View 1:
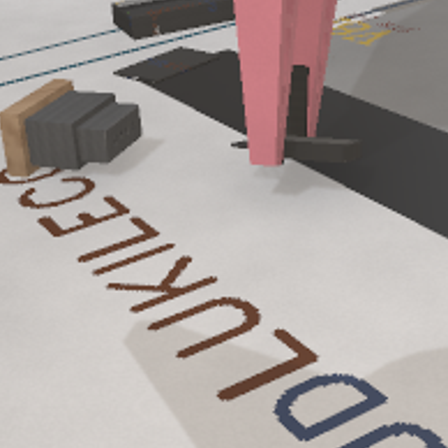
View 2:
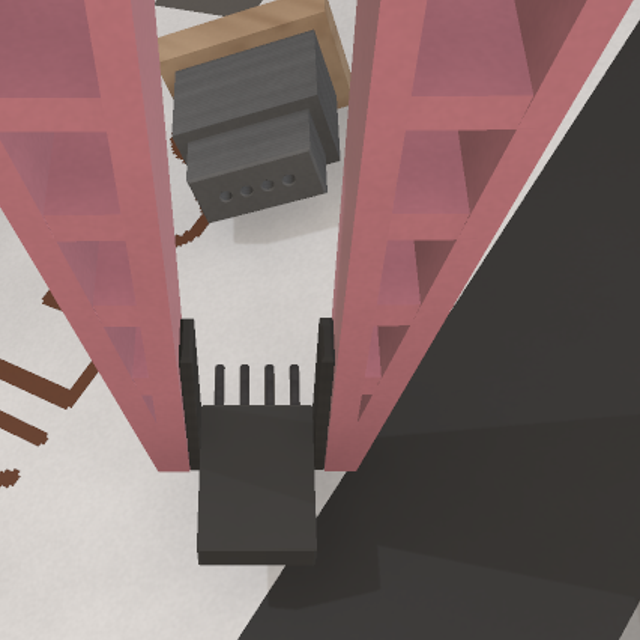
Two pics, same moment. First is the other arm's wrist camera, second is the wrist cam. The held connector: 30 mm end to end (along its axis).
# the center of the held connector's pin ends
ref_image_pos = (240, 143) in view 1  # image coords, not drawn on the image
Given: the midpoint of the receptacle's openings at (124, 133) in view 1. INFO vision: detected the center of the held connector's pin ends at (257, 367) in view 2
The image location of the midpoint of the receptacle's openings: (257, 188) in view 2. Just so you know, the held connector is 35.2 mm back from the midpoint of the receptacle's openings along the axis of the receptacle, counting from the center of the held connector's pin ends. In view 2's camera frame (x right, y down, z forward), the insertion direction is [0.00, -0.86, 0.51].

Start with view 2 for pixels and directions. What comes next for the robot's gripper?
Roll the held connector 19° anticlockwise, as seen from its back end. Then slide it straight in.
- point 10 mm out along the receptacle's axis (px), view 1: (156, 135)
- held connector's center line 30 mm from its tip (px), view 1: (351, 151)
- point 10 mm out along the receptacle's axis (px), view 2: (257, 235)
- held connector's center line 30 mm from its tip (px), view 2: (256, 555)
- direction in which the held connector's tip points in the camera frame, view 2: [0.00, -0.86, 0.52]
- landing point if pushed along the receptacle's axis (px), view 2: (256, 189)
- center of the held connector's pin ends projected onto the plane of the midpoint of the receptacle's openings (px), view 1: (124, 133)
